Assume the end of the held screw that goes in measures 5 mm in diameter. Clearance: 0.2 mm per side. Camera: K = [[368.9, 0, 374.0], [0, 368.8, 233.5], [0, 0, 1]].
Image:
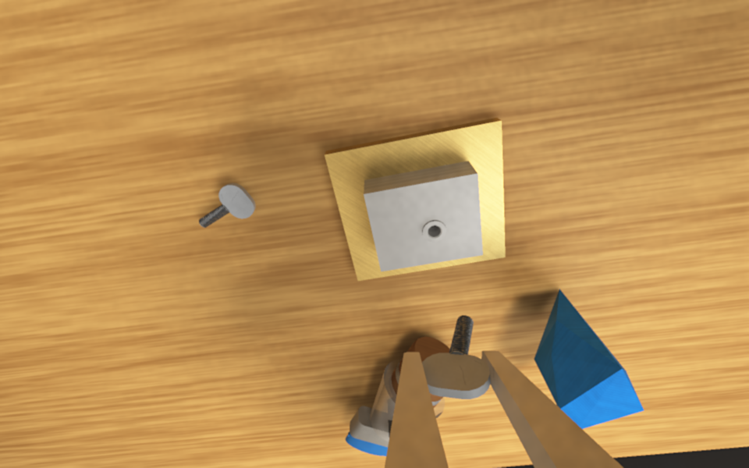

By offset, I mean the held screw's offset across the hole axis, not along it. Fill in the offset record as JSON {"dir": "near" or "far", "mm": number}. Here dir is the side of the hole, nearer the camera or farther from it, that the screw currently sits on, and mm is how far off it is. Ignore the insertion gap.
{"dir": "far", "mm": 3.7}
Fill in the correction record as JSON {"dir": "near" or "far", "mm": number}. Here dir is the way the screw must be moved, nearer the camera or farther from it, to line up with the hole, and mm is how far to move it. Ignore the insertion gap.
{"dir": "near", "mm": 3.7}
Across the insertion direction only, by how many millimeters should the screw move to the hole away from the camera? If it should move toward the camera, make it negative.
-3.7 mm
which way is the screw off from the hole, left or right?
right
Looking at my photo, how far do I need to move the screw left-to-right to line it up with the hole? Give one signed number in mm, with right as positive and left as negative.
-0.9 mm
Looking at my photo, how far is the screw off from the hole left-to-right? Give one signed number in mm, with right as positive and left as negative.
+0.9 mm
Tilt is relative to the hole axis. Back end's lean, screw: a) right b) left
b
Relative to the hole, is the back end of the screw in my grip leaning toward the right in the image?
No
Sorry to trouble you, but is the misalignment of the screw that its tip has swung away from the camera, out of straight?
Yes
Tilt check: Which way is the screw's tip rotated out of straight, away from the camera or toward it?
The tip is rotated 9° away from the camera.
